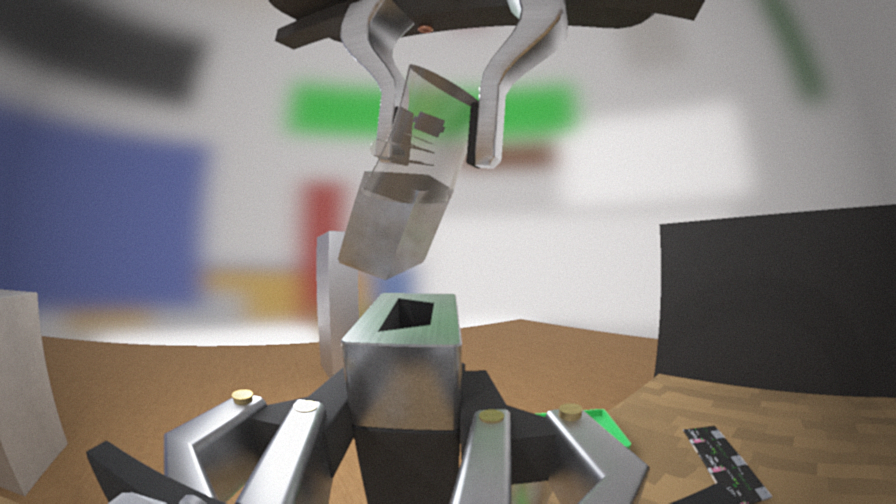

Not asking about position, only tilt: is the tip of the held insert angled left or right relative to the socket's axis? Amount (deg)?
19.6° left
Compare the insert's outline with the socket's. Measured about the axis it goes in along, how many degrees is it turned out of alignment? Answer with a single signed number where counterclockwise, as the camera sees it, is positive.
-21.4 degrees
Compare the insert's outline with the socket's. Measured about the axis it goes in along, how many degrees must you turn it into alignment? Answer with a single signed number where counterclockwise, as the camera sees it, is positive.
+21.4 degrees
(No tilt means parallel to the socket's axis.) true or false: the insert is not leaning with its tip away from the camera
false
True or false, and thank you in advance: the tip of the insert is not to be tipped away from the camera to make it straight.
True
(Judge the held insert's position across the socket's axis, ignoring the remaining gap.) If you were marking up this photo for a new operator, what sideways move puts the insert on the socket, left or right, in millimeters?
Right, 5.2 mm
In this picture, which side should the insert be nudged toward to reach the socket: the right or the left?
It should be nudged toward the right.
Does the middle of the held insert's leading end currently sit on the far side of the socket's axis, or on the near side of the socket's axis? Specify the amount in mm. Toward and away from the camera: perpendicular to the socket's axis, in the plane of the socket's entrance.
3.9 mm to the far side
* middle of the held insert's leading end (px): [389, 261]
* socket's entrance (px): [410, 312]
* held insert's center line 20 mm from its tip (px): [415, 190]
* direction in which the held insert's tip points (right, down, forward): [-0.38, 0.86, 0.33]
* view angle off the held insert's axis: 65.1°
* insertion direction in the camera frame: [0.00, 0.99, 0.10]
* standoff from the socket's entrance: 13.0 mm
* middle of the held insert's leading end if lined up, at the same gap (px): [409, 262]
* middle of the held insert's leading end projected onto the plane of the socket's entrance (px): [391, 308]
